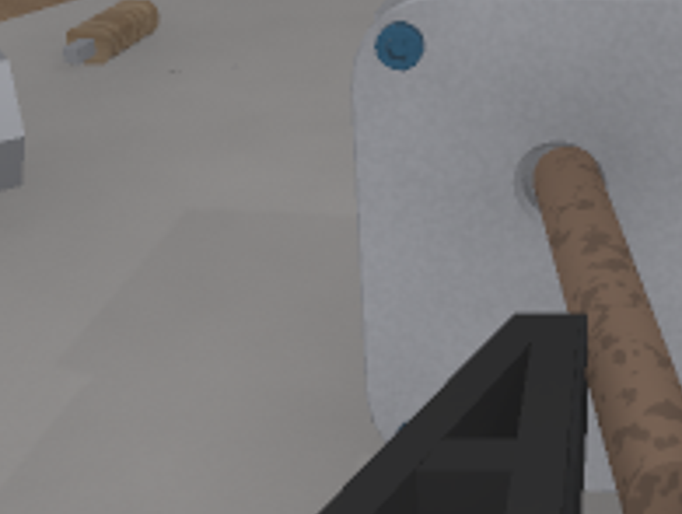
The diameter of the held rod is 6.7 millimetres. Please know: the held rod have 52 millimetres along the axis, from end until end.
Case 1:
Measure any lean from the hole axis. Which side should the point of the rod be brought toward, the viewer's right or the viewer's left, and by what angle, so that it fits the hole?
The viewer's right, 14.8°
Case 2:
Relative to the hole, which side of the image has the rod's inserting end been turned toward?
Left
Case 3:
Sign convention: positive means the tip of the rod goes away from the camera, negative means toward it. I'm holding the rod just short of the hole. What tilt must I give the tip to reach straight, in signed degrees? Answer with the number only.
-5.1
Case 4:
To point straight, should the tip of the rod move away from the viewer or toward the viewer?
toward
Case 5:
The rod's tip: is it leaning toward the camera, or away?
away
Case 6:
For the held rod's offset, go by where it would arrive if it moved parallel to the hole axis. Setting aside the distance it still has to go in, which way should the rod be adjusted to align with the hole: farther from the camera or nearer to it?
Farther
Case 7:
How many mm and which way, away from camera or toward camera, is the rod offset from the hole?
1.6 mm toward the camera.
